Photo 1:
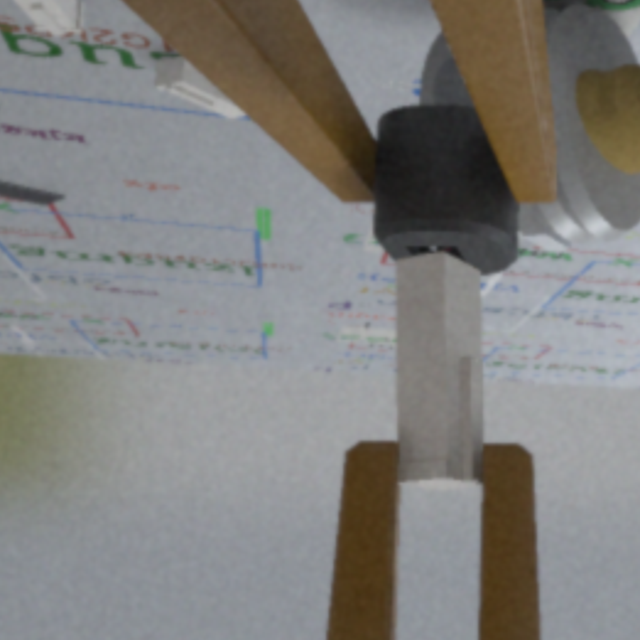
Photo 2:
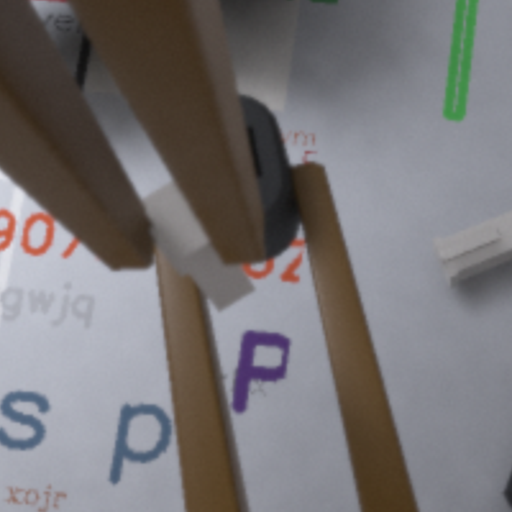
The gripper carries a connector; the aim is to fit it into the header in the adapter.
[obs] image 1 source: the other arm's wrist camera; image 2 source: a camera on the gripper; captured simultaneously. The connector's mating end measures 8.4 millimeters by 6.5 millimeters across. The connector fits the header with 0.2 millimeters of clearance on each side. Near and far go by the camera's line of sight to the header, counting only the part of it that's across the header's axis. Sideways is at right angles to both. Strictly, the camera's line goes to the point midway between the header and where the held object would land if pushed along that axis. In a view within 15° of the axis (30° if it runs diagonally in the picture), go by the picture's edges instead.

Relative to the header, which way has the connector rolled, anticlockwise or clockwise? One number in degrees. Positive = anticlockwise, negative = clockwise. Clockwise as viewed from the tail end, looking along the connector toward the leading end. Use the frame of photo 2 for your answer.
20
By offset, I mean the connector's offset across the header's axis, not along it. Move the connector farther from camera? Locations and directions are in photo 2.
Yes
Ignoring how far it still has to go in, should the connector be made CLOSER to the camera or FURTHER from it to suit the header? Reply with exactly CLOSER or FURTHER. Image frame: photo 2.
FURTHER
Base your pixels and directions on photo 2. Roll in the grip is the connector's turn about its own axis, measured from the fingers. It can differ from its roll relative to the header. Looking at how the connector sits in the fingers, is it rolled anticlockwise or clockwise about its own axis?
Anticlockwise
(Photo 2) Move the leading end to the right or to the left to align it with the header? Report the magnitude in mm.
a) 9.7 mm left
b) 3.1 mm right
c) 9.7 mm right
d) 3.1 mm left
c
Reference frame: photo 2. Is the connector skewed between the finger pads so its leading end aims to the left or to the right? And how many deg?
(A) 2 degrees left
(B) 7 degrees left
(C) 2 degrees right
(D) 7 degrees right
C
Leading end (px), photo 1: [438, 263]
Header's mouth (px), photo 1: [437, 256]
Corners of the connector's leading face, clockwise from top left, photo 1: [395, 258], [444, 250], [480, 268], [433, 276]
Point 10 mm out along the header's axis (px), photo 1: [435, 327]
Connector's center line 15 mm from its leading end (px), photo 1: [440, 388]
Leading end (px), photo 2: [224, 278]
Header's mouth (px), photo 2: [236, 155]
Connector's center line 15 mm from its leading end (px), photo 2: [200, 245]
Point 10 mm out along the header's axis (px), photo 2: [225, 128]
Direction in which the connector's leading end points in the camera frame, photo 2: [0.04, 0.15, 0.99]
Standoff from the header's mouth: 7.7 mm
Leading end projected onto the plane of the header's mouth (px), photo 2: [232, 294]
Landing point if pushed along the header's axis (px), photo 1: [440, 200]
